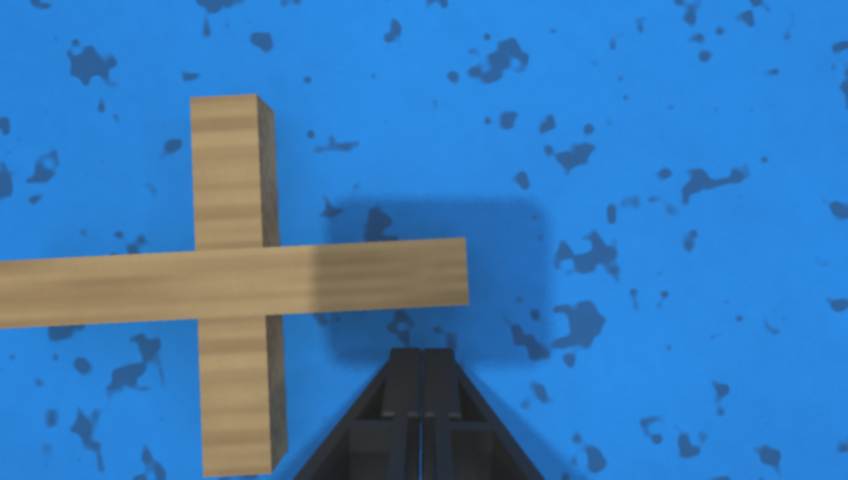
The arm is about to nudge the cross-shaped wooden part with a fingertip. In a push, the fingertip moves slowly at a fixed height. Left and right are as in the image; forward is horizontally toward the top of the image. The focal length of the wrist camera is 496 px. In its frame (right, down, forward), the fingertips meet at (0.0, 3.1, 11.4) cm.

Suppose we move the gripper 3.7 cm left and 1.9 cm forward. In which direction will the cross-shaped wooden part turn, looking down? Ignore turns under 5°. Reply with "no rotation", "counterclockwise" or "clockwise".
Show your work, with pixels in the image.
The push goes from (421, 376) to (261, 293).
In the image, it goes mostly left.
The center of mass is at (241, 281).
The push's line passes through the center of mass.
Pushing left, through the center of mass, slides it with almost no turn.
Answer: no rotation
